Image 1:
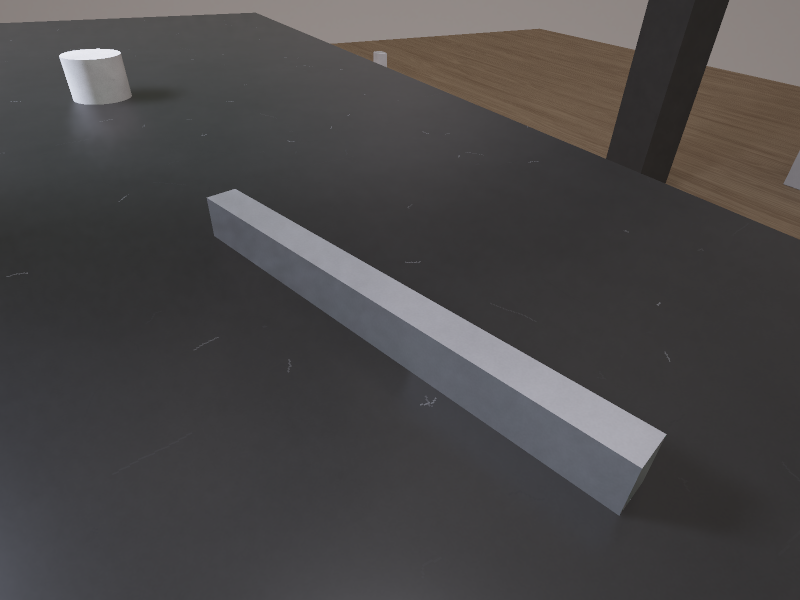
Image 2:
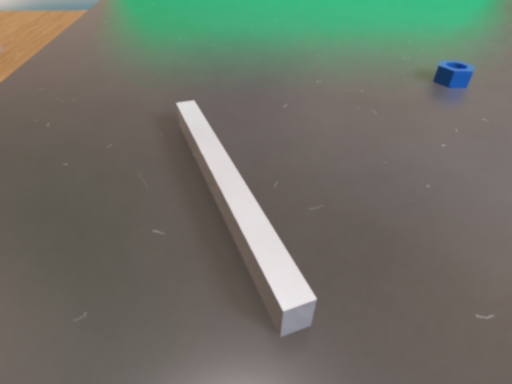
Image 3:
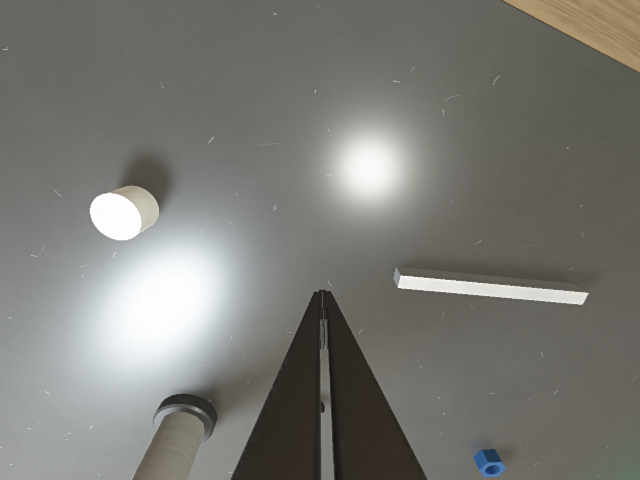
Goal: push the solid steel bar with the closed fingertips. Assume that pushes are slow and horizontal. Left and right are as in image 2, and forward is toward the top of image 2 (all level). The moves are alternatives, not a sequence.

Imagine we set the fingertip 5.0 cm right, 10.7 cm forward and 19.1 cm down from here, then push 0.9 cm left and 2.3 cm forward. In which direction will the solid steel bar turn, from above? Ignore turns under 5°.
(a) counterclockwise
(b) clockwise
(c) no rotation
c

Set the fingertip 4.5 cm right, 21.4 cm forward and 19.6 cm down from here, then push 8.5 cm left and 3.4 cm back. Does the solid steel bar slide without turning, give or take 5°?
No.

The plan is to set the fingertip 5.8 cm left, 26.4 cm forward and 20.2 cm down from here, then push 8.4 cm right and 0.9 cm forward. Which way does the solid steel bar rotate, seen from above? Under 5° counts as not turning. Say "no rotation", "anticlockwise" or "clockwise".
clockwise
